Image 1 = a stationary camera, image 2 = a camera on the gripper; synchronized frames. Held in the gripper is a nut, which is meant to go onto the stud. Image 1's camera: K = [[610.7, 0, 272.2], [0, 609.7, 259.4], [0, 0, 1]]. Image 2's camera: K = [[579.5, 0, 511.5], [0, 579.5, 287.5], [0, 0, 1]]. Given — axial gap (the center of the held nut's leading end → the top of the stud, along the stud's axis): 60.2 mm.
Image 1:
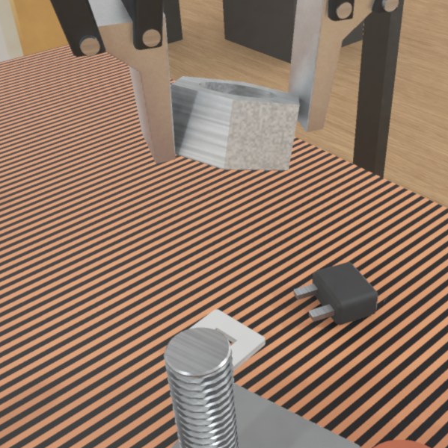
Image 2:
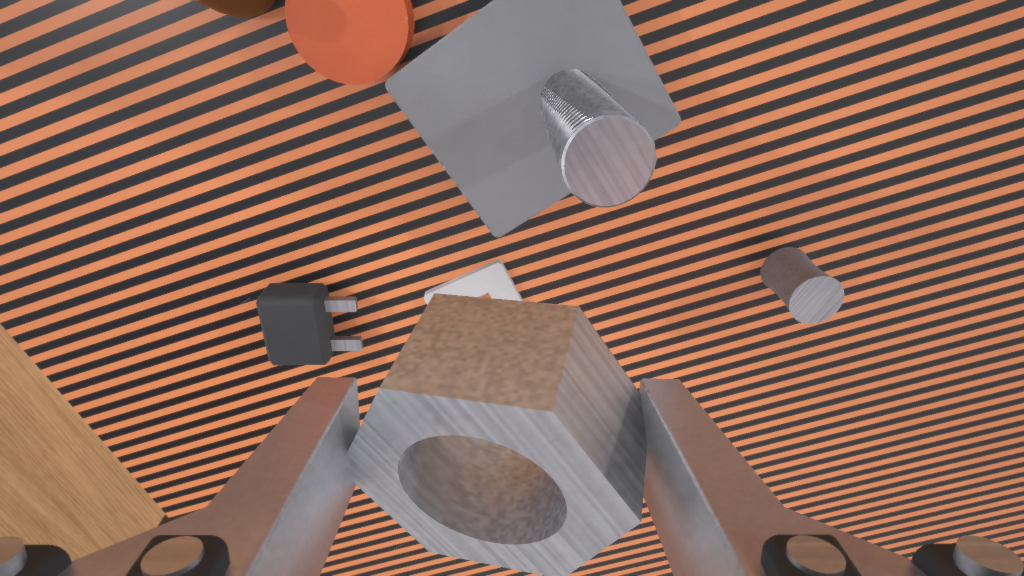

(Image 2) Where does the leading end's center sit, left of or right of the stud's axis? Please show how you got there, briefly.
Leading end at (514, 389), stud at (608, 163)
Gap along the axis ≈ 60.2 mm
Pushed straight on, it lands at (510, 247)
Its miss has a component of 116.2 px left
Scale that way ≈ 4.0 px/mm
Offset = 116.2 / 4.0 = 29.0 mm
=> left
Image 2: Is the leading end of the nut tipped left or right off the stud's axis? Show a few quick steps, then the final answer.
Leading end at (514, 389)
20 mm back along its center line: (481, 491)
If it were straight, that would be at (517, 478)
The difference has a component of 41.6 px left
At about 7.06 px/mm, that's 41.6 / 7.06 = 5.9 mm
Its back end leans asin(5.9 / 20) = 17° that way, so its leading end points right
=> right
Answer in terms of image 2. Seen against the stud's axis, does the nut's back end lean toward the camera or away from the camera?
away
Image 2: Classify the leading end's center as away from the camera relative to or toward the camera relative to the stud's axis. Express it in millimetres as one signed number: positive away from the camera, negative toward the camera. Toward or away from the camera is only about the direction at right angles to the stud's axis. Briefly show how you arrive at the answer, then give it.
Image 2: leading end at (514, 389), stud at (608, 163)
Image 1: leading end at (230, 153), stud at (197, 349)
Let g be the gap along the axis, d the offset away from image 2's camera, and s the offset to the right in image 2
s ≈ -29.1 mm
In image 2 it looks 23.1 mm out along the axis: 0.31 g + 0.9 d + 0.3 s = 23.1
In image 1 it looks 61.4 mm out along the axis: 0.7 g + 0.63 d - 0.35 s = 61.4
Solving: g = 59.9 mm, d = 14.7 mm
=> 14.7
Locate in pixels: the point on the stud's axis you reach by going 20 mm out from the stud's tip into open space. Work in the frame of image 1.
(192, 306)
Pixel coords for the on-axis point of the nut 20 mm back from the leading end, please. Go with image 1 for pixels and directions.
(238, 91)
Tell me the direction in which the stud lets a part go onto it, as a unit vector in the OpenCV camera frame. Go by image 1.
[0.01, 0.79, 0.62]
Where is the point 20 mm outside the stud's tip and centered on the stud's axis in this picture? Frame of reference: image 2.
(624, 188)
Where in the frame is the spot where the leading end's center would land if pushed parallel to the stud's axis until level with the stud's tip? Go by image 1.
(238, 292)
